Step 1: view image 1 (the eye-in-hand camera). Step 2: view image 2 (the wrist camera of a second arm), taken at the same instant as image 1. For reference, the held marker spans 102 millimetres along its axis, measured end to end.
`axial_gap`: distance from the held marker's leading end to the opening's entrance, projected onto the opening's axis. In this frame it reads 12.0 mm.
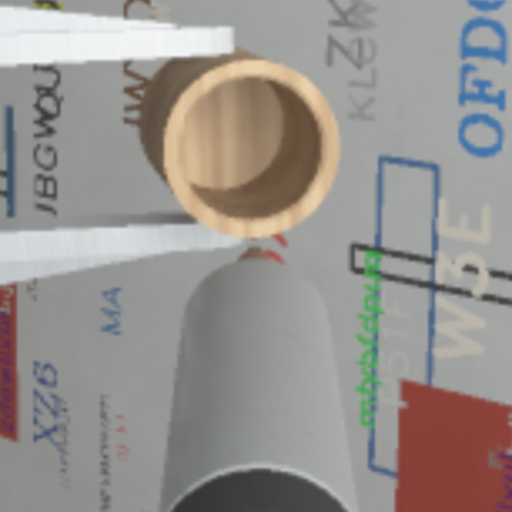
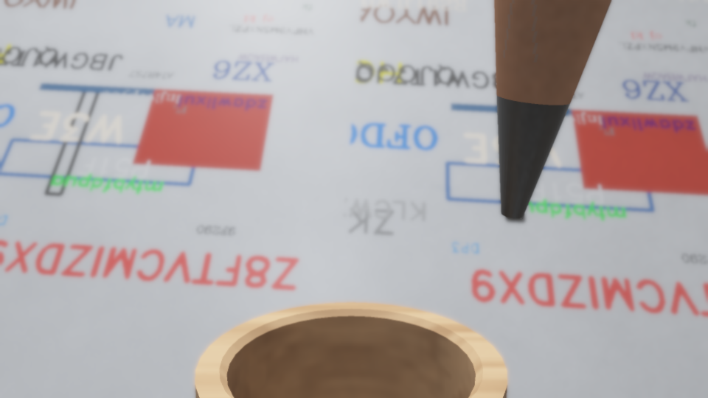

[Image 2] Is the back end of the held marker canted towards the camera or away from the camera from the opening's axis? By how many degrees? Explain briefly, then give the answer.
If it were straight, the held marker would be seen about 78° from end-on
It's seen about 70° from end-on
Its back end leans 78 - 70 = 8° towards the camera, so its leading end points away from the camera
So: 8° towards
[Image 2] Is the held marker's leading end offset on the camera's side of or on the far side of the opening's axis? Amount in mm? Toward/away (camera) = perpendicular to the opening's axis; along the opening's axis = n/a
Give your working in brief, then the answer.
Leading end at (512,214), opening at (351,357)
Gap along the axis ≈ 12.0 mm
Pushed straight in, it lands at (503,371)
Its miss has a component of 3.3 px towards the camera
Scale that way ≈ 6.18 px/mm
Offset = 3.3 / 6.18 = 0.5 mm
So: 0.5 mm to the camera's side
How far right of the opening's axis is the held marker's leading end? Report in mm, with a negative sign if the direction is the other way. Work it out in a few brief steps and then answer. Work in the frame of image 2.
Leading end at (512,214), opening at (351,357)
Gap along the axis ≈ 12.0 mm
Pushed straight in, it lands at (503,371)
Its miss has a component of 152.4 px right
Scale that way ≈ 13.16 px/mm
Offset = 152.4 / 13.16 = 11.6 mm
So: 11.6
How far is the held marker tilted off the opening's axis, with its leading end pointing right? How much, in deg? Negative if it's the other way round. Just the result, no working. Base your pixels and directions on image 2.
-5
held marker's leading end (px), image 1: (254,251)
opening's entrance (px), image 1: (252,149)
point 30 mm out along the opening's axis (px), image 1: (294,181)
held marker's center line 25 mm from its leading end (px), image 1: (255,307)
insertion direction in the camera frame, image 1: [-0.16, -0.09, 0.98]
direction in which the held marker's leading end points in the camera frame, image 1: [0.00, -0.17, 0.99]
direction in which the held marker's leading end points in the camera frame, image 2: [-0.07, 0.94, 0.34]
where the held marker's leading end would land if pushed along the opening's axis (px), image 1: (239,234)
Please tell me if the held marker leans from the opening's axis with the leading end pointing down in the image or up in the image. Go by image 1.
up
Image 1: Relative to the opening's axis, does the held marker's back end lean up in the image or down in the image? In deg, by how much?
4° down
